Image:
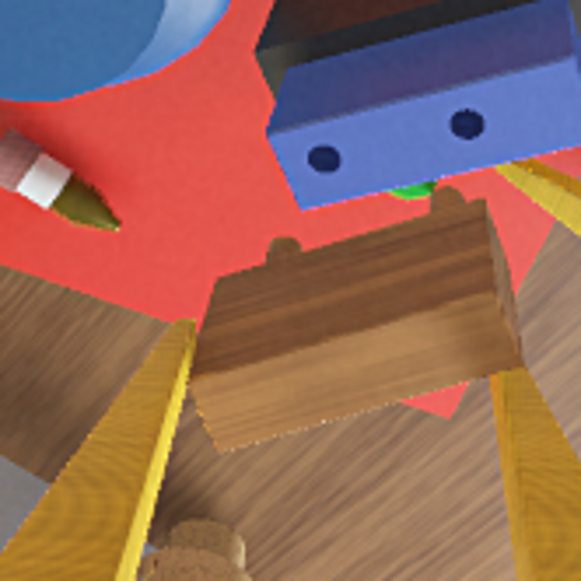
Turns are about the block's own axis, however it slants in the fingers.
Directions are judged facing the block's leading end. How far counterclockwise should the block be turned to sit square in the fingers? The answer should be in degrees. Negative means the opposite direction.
23
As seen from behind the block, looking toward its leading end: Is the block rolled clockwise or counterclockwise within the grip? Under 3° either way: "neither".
Counterclockwise
